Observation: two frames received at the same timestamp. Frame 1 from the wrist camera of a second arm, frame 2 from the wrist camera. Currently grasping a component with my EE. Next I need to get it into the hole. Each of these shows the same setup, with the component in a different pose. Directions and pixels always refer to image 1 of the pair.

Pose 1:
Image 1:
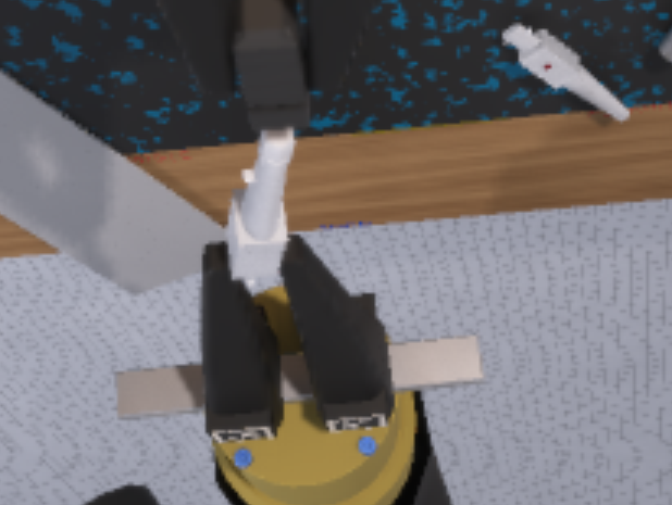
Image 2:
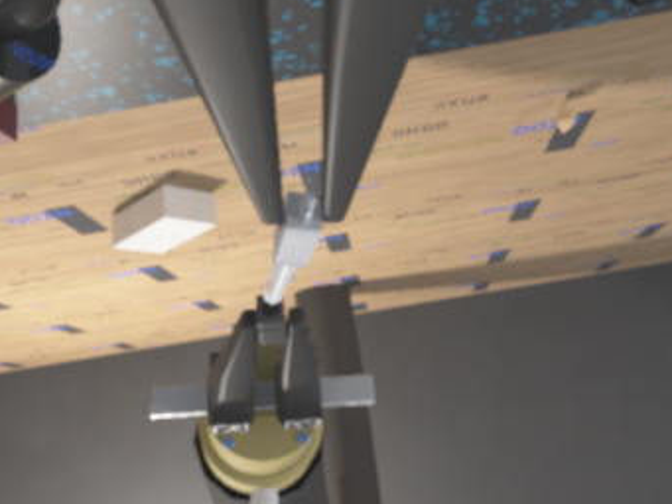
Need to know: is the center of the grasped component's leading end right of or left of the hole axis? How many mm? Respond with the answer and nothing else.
1.2 mm left

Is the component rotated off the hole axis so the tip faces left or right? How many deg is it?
11.4 degrees right

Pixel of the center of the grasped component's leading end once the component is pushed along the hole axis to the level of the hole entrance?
(272, 103)

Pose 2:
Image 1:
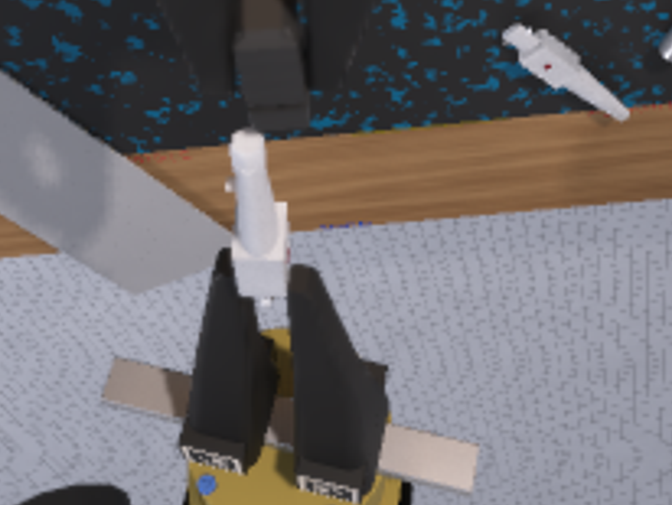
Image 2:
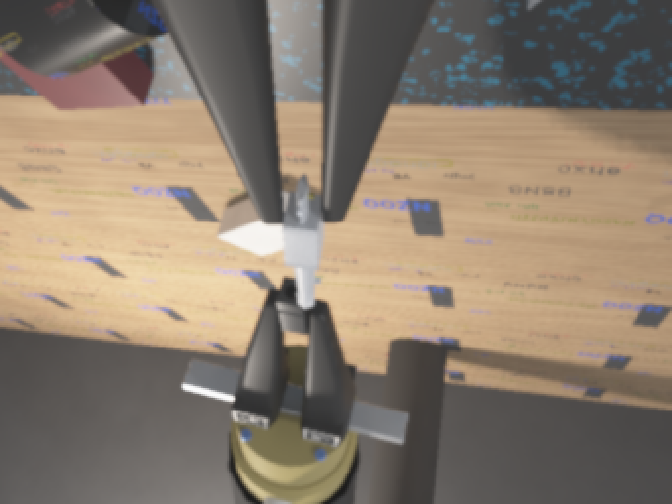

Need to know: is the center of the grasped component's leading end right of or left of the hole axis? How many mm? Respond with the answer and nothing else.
6.3 mm left

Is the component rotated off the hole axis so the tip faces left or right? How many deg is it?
3.1 degrees right

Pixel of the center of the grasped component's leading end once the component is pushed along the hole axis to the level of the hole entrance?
(243, 130)
